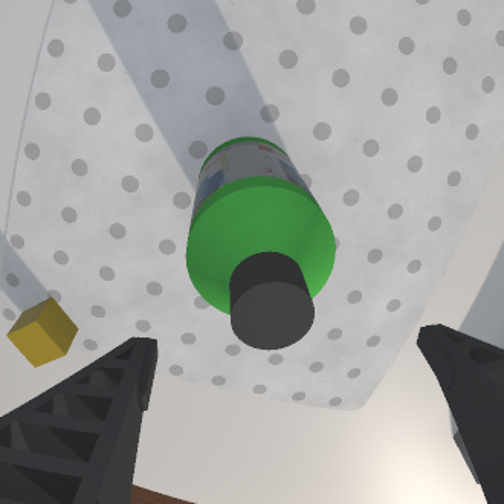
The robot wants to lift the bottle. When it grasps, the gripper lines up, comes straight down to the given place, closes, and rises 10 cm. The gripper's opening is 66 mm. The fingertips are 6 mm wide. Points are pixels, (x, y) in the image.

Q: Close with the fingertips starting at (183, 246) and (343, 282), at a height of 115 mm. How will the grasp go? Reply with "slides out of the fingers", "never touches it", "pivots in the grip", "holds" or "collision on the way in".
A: holds
